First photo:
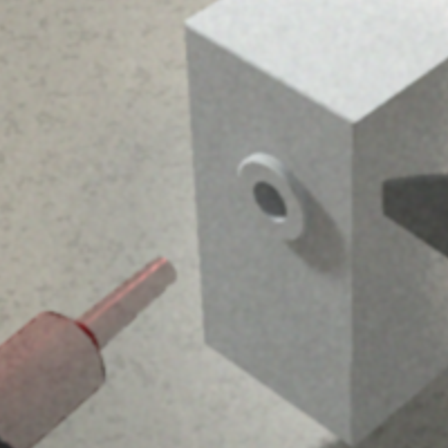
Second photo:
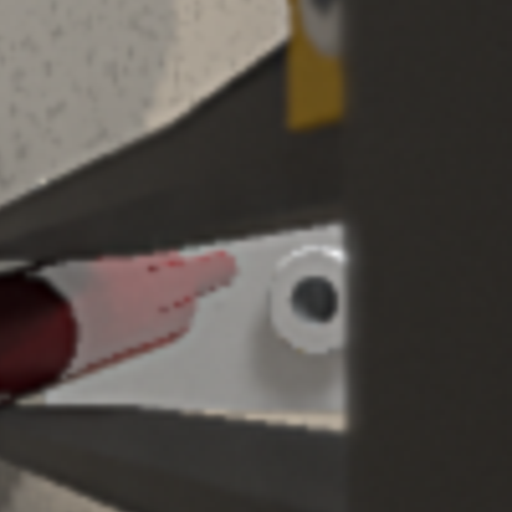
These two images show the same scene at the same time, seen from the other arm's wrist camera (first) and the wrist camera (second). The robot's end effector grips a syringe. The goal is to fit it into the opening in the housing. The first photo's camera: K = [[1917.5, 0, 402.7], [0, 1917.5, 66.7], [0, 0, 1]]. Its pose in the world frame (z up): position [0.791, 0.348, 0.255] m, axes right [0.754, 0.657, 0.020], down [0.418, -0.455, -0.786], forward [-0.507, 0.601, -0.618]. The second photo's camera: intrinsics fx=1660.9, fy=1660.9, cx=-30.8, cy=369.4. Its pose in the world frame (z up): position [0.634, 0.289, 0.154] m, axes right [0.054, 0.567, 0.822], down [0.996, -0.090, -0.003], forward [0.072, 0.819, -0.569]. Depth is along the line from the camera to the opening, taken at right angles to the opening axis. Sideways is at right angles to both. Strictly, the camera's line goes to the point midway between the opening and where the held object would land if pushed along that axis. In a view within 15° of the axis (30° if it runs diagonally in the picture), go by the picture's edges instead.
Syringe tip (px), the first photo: [165, 269]
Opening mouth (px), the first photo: [270, 201]
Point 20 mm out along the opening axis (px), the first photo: [169, 272]
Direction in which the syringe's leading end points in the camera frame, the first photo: [0.58, -0.49, 0.65]
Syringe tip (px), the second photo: [221, 268]
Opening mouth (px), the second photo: [314, 301]
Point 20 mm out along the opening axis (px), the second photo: [249, 310]
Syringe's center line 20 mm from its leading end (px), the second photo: [146, 292]
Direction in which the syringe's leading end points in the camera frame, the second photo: [0.56, -0.19, 0.81]
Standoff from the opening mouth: 16 mm
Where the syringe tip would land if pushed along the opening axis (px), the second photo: [276, 264]
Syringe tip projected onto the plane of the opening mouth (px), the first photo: [246, 212]
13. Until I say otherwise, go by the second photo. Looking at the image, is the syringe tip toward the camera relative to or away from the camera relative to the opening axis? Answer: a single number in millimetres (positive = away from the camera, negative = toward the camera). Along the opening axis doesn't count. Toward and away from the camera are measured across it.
5
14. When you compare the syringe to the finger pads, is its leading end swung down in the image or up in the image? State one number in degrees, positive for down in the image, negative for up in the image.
-9
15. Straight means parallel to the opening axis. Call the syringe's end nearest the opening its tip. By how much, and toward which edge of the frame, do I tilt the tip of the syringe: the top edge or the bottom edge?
6° toward the bottom edge
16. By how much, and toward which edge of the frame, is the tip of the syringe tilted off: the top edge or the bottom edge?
6° toward the top edge
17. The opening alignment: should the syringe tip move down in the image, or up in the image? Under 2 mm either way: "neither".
Down
